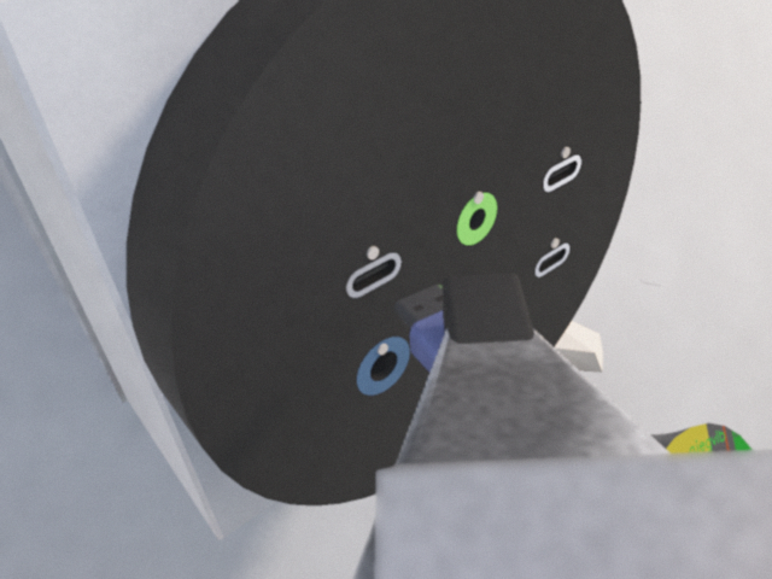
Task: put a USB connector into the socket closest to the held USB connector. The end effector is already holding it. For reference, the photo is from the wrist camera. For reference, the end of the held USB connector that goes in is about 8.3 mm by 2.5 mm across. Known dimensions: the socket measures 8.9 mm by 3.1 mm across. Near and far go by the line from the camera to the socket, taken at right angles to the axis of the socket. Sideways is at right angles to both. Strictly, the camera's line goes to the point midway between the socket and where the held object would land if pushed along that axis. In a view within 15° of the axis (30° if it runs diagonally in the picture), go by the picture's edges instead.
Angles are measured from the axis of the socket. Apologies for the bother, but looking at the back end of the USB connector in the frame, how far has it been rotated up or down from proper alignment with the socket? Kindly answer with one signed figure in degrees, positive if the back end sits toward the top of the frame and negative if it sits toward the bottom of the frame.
-7°
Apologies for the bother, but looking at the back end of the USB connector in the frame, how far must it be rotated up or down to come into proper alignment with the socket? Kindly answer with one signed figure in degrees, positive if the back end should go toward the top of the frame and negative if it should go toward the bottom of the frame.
+7°
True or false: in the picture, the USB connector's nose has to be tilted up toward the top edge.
False
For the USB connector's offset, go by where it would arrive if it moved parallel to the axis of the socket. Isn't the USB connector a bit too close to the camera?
Yes
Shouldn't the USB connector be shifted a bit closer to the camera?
No
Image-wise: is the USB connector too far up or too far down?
Too far up
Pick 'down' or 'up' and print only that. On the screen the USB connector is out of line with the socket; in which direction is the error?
up
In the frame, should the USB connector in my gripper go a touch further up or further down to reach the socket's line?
down
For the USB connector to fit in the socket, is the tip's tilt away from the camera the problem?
Yes
